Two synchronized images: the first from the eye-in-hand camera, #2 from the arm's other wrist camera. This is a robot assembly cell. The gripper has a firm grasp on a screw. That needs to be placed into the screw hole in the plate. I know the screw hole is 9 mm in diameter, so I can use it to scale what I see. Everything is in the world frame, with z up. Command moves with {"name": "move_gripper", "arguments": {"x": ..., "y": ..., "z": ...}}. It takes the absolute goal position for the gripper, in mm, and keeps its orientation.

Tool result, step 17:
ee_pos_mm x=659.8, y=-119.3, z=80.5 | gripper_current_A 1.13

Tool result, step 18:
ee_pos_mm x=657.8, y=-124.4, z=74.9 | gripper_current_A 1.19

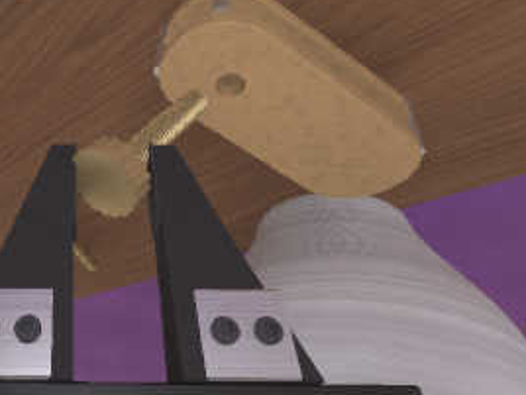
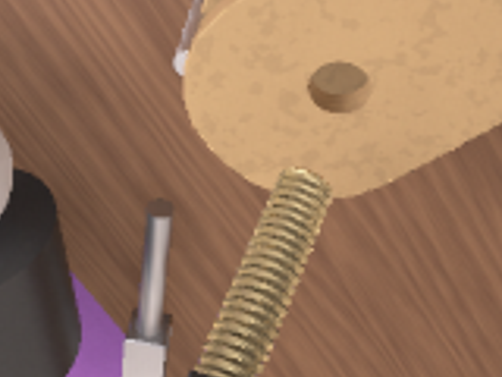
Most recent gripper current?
1.19 A

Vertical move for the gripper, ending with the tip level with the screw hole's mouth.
{"name": "move_gripper", "arguments": {"x": 657.8, "y": -124.4, "z": 64.6}}

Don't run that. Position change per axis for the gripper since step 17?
x=-2.0, y=-5.1, z=-5.6

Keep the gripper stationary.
{"name": "move_gripper", "arguments": {"x": 657.8, "y": -124.4, "z": 74.9}}
